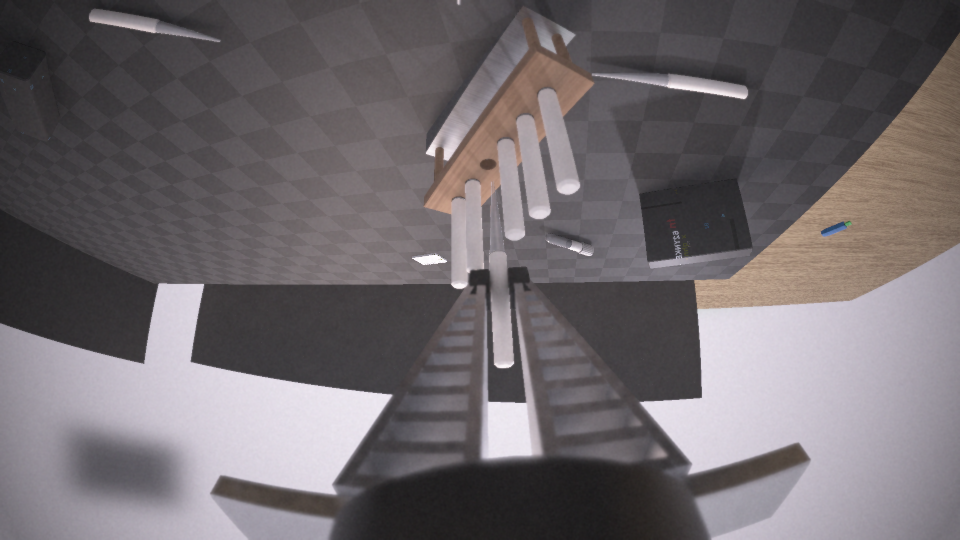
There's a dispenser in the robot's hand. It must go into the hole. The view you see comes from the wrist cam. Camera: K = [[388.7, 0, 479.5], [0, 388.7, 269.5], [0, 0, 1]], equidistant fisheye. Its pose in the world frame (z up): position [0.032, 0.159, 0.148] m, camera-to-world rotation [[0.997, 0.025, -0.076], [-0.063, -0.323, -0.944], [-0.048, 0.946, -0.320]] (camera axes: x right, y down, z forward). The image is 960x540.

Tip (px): (492, 181)
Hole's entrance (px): (488, 164)
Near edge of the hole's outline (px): (487, 158)
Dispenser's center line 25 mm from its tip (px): (495, 225)
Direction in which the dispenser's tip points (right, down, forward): [-0.03, -0.89, 0.46]
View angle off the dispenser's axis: 50 deg
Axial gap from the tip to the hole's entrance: 1.9 mm
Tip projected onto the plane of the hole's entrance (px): (492, 178)
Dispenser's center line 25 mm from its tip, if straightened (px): (495, 225)
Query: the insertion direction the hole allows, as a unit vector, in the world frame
[-0.09, -0.15, -0.99]
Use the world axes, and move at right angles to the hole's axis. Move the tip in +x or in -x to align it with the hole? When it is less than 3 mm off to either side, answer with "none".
none
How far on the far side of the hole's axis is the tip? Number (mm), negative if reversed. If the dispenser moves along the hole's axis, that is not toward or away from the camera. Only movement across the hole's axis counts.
10.2
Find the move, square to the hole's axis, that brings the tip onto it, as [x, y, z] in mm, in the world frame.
[-1.6, 10.1, -1.4]
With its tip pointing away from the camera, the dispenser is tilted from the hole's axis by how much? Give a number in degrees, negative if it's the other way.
0
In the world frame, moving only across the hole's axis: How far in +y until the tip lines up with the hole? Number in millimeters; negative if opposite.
10.1
